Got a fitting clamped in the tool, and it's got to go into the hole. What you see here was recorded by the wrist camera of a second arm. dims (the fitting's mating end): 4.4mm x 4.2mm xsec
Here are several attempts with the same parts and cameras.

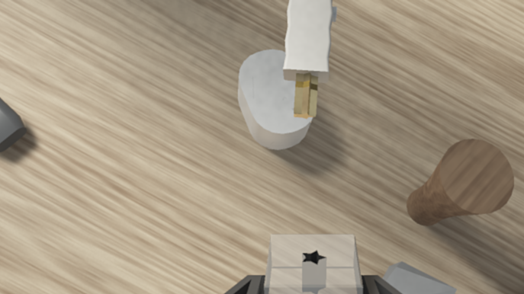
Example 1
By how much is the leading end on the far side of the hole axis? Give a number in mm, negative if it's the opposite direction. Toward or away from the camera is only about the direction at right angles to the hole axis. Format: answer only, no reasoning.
5.0

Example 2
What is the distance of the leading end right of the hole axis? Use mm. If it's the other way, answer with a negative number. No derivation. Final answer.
-1.9

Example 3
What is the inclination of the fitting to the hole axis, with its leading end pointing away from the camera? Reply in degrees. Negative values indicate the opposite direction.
-34

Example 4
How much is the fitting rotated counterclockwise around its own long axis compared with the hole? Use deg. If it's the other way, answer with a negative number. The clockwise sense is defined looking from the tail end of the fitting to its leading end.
0
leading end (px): [303, 116]

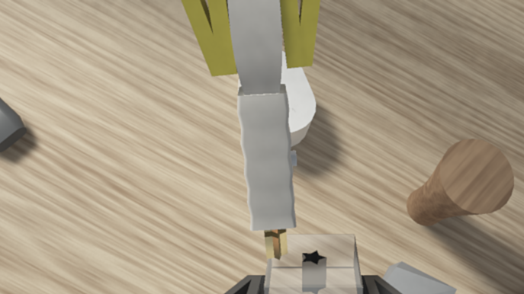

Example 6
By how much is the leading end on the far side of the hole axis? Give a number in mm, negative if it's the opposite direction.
-2.8

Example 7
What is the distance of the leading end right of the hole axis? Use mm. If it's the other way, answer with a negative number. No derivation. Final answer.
-7.4

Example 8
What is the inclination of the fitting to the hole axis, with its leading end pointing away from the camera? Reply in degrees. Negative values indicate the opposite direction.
0

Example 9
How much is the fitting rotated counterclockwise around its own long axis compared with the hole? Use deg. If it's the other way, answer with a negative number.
4
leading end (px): [276, 254]

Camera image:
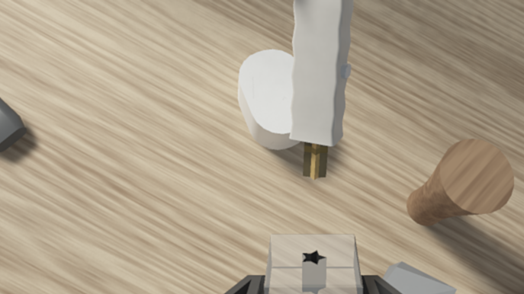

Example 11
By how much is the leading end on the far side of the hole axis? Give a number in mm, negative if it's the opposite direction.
1.1

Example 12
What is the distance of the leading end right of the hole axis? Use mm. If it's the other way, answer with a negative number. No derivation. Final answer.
0.2

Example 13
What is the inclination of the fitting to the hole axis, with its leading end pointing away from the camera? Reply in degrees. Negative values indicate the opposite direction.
-1

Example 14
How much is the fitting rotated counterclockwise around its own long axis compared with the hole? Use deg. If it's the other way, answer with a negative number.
-21
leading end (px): [314, 175]
